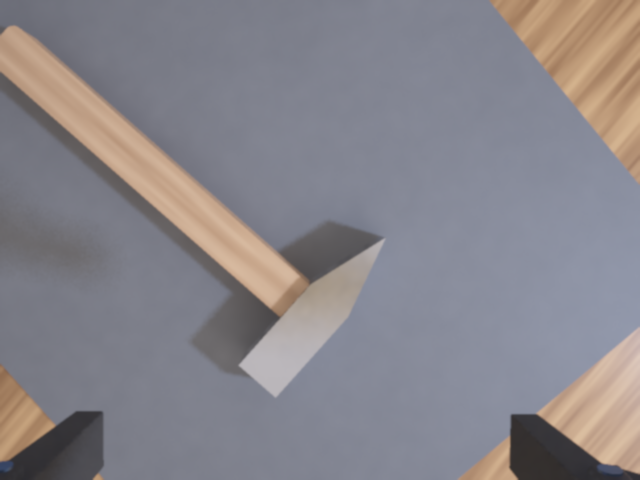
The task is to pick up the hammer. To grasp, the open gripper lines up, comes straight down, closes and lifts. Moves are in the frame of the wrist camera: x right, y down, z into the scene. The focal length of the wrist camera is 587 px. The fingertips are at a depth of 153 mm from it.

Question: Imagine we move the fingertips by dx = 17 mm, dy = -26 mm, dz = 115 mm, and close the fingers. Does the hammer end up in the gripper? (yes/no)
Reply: yes

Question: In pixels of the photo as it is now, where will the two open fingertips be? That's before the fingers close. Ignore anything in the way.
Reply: (233, 295) and (465, 298)

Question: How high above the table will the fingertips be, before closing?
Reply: 7 mm
